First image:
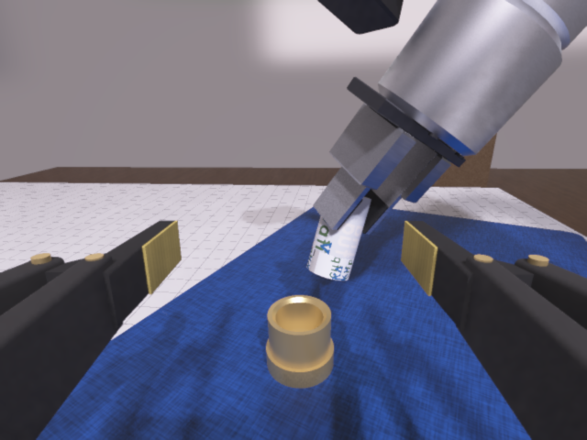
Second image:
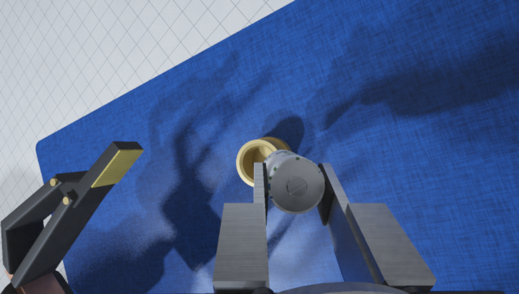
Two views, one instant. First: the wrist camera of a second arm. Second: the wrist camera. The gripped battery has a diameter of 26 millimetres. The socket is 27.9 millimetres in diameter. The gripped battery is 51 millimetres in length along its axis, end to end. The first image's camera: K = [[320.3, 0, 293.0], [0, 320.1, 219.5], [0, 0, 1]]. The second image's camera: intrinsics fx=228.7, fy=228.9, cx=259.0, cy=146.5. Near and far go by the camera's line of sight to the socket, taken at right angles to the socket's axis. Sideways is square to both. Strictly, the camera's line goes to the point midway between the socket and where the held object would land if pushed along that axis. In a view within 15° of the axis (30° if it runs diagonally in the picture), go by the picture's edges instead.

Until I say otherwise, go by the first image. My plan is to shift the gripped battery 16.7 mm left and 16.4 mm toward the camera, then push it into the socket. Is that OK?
No. Tilt the gripped battery's tail end 15° left and 15° toward the camera, pivoting on its tip. Then make that move, and slide it straight in.

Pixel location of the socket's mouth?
x=299, y=313

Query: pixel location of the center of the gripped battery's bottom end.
x=327, y=273

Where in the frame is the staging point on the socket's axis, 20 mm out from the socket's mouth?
x=298, y=283

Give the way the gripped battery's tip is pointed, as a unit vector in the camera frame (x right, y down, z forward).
[-0.26, 0.96, 0.10]

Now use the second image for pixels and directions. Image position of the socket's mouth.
x=258, y=163

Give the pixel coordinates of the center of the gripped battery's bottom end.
x=282, y=169

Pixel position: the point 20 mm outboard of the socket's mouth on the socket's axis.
x=248, y=166

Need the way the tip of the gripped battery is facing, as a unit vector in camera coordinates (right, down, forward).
[-0.03, -0.06, 1.00]

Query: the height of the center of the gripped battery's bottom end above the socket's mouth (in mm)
17.5 mm

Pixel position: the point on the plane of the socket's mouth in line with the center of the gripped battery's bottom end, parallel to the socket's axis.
x=287, y=165

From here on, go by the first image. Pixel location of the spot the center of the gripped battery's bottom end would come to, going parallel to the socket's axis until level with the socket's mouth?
x=326, y=297

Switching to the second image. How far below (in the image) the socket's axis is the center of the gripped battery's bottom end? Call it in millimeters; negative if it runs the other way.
+9.9

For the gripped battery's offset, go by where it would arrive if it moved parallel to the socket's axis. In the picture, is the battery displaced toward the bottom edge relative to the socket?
Yes

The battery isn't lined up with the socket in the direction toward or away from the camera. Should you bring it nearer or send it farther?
Farther

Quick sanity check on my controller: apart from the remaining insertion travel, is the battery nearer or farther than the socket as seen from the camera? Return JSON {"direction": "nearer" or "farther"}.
{"direction": "nearer"}
